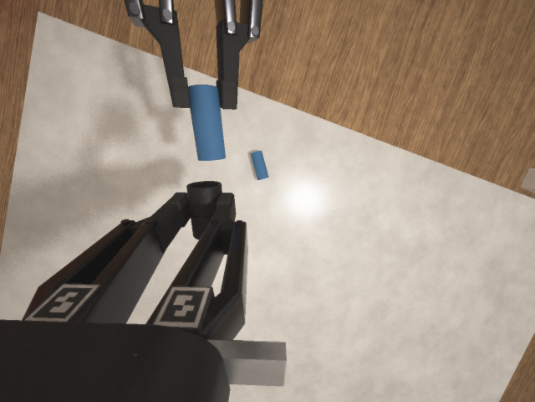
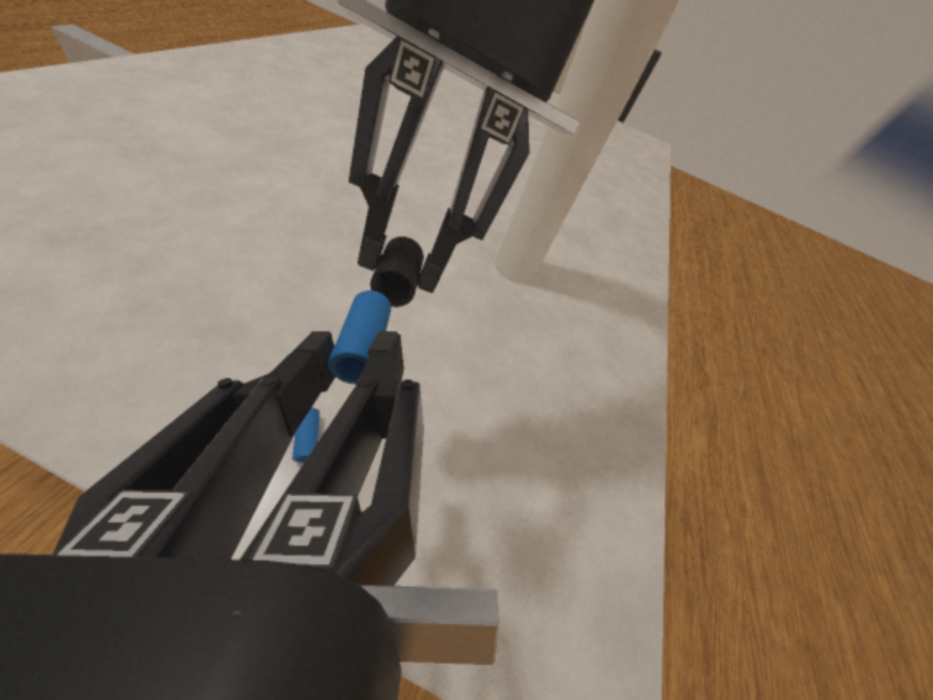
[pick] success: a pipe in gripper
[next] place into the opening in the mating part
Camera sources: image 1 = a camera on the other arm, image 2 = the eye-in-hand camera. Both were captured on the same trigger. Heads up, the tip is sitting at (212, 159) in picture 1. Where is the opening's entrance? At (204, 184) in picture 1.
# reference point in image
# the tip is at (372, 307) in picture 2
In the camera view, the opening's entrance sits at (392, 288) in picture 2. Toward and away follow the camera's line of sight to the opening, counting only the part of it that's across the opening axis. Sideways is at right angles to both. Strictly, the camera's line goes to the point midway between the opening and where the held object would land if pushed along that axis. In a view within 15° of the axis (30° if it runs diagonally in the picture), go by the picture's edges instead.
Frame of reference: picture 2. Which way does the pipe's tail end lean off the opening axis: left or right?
Right
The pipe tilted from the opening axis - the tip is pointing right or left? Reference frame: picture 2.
Left
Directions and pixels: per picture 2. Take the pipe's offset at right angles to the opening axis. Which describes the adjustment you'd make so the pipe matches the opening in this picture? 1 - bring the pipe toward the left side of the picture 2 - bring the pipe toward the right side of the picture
2
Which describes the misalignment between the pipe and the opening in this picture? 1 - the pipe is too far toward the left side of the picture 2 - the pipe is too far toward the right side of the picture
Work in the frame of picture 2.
1
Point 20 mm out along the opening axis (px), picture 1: (201, 159)
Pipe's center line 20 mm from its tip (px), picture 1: (208, 132)
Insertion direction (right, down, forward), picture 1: [0.00, 0.95, 0.32]
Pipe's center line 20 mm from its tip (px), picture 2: (364, 329)
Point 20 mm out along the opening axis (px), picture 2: (386, 308)
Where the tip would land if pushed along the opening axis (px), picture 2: (379, 288)
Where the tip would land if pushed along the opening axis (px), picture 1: (214, 183)
